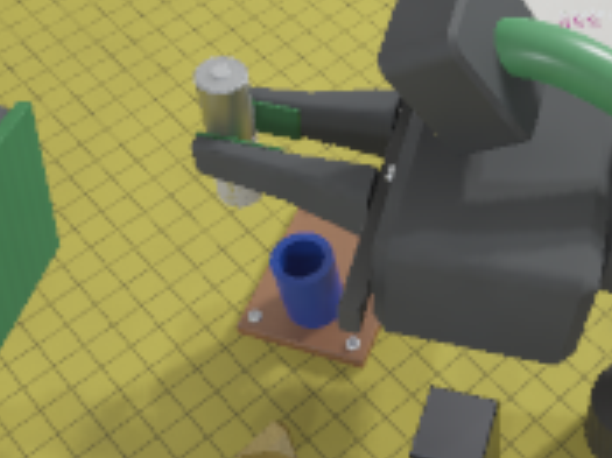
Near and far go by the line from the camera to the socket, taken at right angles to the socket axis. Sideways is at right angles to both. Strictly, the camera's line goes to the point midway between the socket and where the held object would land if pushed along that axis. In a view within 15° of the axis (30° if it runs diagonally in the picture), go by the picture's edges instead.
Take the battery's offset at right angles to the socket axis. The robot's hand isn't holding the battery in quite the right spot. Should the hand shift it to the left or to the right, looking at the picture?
It should shift it to the right.
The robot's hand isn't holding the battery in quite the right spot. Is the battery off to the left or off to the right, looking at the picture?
It's off to the left.
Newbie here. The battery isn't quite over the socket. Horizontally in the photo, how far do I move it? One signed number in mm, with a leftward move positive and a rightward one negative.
-11.3 mm
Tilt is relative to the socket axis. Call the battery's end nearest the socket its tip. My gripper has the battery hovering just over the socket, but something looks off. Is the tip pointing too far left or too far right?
Too far left.
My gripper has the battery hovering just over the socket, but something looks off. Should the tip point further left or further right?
Further right.
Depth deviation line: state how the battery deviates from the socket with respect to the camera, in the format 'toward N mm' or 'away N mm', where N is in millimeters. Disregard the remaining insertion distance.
away 7.8 mm
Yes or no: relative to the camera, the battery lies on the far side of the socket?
Yes
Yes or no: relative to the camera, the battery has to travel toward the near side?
Yes
